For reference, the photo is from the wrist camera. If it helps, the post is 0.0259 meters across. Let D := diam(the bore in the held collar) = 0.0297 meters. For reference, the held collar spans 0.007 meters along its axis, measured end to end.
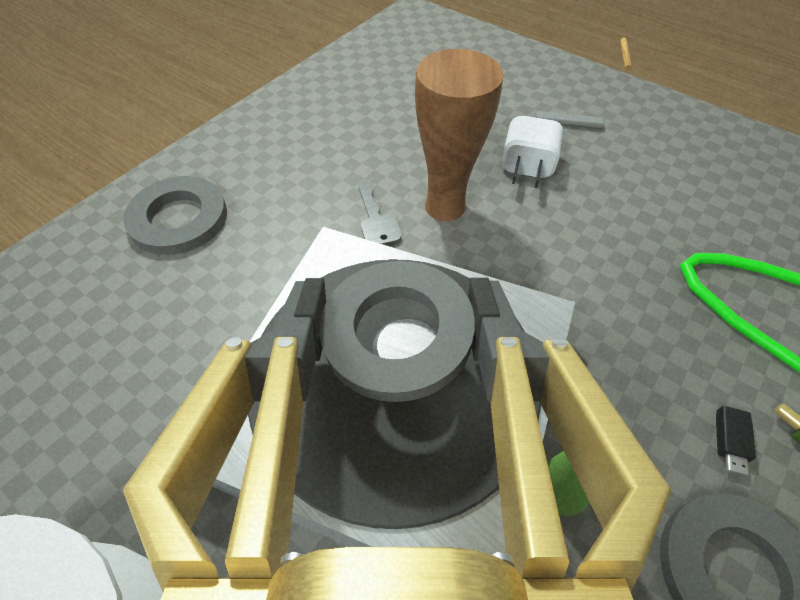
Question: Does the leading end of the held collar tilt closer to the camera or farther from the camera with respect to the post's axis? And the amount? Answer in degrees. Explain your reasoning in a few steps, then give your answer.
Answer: If it were straight, the held collar would be seen about 31° from end-on
It's seen about 32° from end-on
Its rear end leans 32 - 31 = 1° farther from the camera, so its leading end points closer to the camera
Answer: 1° closer
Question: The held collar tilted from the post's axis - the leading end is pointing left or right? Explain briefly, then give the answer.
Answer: Leading end at (397, 332)
10 mm back along its center line: (395, 316)
If it were straight, that would be at (397, 316)
The difference has a component of 2.0 px left
At about 2.93 px/mm, that's 2.0 / 2.93 = 0.7 mm
Its rear end leans asin(0.7 / 10) = 4° that way, so its leading end points right
Answer: Right
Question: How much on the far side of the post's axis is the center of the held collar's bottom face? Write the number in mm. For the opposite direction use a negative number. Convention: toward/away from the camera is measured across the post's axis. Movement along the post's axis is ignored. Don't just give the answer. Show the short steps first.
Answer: Leading end at (397, 332), post at (408, 344)
Gap along the axis ≈ 4.2 mm
Pushed straight on, it lands at (397, 338)
Its miss has a component of 6.5 px farther from the camera
Scale that way ≈ 2.39 px/mm
Offset = 6.5 / 2.39 = 2.7 mm
Answer: 2.7
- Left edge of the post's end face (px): (377, 344)
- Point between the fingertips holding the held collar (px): (397, 300)
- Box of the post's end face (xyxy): [377, 318, 439, 372]
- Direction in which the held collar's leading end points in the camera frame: [0.07, 0.56, 0.82]
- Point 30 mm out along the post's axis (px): (410, 296)
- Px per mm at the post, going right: 2.8
